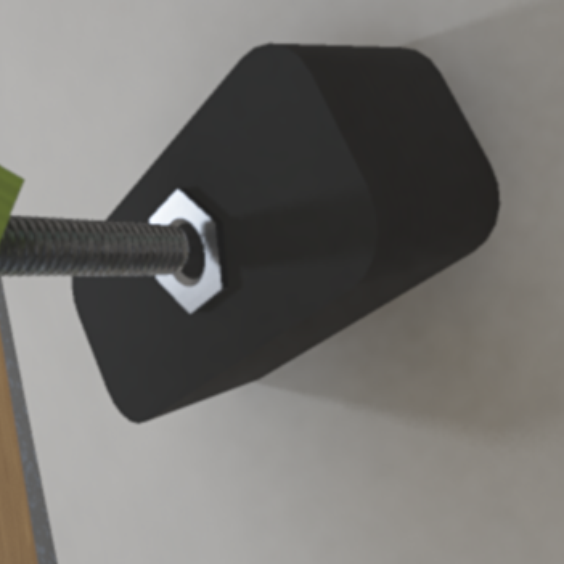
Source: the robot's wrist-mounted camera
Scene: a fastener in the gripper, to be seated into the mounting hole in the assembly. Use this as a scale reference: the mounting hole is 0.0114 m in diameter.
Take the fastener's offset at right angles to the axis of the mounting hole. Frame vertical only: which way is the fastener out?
Toward the top
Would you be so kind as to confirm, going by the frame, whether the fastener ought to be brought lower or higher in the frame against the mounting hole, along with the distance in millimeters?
Lower, 0.9 mm
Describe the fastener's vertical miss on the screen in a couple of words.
Too far up
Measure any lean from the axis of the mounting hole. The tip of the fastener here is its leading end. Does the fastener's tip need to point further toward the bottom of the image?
No
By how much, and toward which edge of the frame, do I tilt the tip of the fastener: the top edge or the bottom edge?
9° toward the top edge
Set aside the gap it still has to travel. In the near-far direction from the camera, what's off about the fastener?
It's too near the camera.
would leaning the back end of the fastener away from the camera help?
yes
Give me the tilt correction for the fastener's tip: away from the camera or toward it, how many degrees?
Toward the camera, 9°
